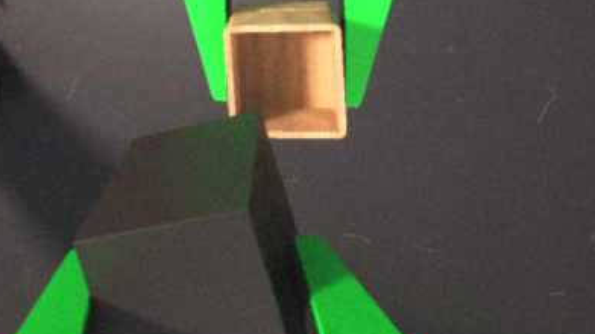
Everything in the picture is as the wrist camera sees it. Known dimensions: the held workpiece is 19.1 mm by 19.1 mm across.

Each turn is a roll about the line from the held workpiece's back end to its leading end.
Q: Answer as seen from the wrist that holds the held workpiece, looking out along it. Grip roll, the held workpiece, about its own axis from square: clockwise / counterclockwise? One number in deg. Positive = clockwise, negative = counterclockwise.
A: -14
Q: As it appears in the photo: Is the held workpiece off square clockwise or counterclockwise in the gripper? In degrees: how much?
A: Counterclockwise, 14°
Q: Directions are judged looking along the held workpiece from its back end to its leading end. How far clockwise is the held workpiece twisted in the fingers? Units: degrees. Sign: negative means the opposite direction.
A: -14
